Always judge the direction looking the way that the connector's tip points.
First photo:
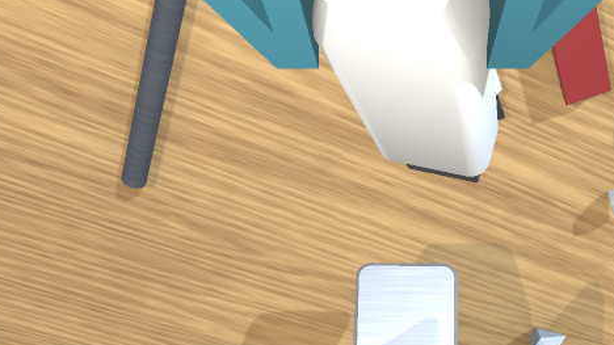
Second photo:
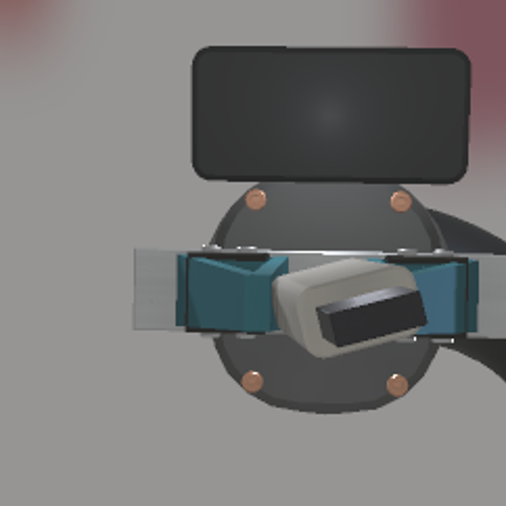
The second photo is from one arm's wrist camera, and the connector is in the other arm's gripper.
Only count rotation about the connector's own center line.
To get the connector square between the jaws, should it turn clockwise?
No
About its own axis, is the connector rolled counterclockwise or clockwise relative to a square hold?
Clockwise
